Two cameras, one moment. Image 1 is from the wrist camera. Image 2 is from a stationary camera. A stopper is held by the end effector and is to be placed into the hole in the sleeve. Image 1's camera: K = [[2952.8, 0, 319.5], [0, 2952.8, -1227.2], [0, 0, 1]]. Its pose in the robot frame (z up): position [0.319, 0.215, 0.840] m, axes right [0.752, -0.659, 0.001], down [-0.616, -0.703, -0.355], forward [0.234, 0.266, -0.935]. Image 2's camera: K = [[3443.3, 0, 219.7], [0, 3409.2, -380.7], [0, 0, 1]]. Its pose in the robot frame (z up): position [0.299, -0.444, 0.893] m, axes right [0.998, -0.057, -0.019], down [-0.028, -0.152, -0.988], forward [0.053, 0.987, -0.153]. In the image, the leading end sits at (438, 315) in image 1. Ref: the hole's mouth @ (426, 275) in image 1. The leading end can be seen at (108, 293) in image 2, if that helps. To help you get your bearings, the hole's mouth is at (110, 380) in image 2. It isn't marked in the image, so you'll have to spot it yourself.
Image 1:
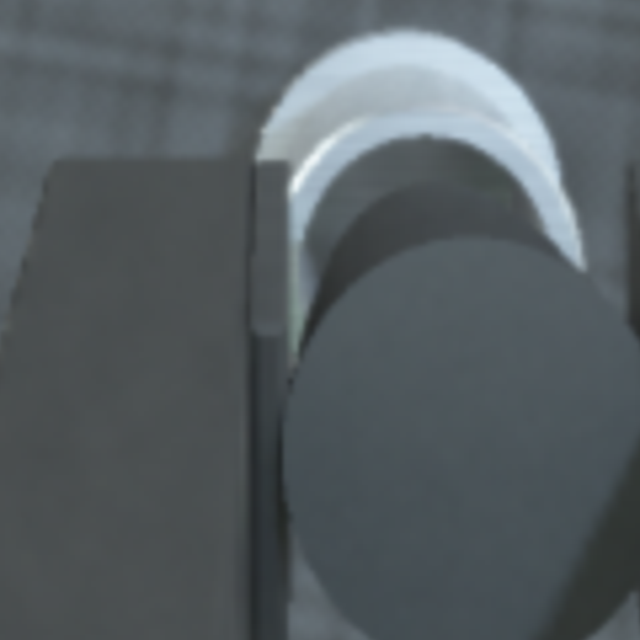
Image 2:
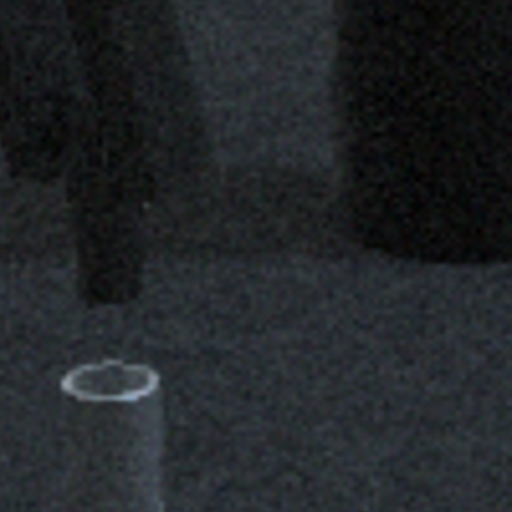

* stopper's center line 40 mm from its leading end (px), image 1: (474, 445)
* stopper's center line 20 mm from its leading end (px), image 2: (106, 194)
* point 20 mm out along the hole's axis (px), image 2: (108, 282)
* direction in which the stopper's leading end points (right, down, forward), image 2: [0.02, 0.99, 0.15]
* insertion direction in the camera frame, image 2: [0.02, 0.99, 0.15]
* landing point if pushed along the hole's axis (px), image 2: (111, 380)
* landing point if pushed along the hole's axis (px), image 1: (426, 275)
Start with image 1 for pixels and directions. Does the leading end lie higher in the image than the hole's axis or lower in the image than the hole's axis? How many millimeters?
0 mm
